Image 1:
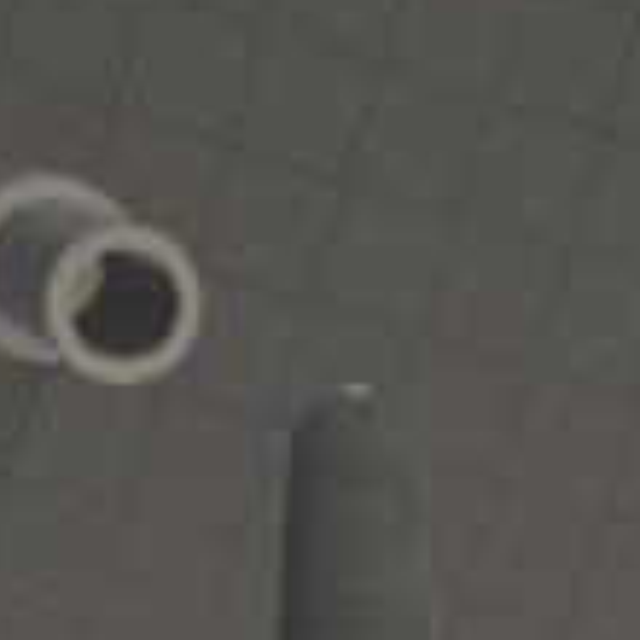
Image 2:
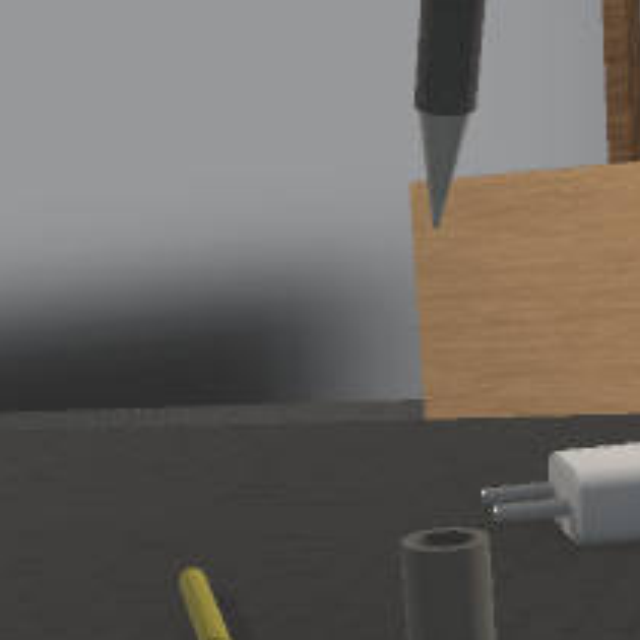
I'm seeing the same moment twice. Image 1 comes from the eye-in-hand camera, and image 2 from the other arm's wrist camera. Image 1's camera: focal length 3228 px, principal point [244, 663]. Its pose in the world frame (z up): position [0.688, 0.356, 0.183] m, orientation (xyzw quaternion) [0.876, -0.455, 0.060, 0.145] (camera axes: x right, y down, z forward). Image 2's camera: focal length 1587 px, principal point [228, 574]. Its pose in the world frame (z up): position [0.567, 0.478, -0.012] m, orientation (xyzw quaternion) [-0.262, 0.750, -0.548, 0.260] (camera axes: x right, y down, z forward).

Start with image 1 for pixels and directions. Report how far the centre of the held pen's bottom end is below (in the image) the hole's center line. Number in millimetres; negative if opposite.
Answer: 1.8
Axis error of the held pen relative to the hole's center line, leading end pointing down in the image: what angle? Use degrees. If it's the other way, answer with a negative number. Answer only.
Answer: -8
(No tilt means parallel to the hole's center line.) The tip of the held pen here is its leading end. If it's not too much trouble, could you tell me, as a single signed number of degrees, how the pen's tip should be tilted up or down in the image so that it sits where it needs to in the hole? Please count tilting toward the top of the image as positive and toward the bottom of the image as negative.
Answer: -8°
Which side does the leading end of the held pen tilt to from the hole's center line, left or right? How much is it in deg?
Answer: right, 15°
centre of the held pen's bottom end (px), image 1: [355, 389]
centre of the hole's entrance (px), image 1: [124, 304]
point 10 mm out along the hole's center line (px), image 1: [150, 316]
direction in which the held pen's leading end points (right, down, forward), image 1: [0.03, -0.34, 0.94]
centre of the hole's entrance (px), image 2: [444, 539]
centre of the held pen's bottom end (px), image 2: [435, 227]
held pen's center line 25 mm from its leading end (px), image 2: [449, 45]
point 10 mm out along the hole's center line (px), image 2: [439, 471]
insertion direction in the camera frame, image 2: [0.10, 0.96, 0.26]
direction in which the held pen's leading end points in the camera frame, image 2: [0.00, 0.85, 0.52]
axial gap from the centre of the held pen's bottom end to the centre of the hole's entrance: 43.4 mm
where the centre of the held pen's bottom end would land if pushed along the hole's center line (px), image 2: [456, 526]
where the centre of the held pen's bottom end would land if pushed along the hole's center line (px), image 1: [209, 325]
